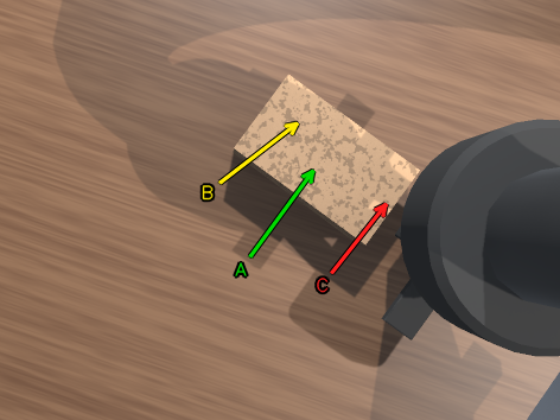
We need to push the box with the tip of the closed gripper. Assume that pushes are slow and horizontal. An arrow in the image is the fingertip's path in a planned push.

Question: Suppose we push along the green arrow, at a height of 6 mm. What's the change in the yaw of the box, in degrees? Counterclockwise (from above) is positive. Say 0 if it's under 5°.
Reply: 0
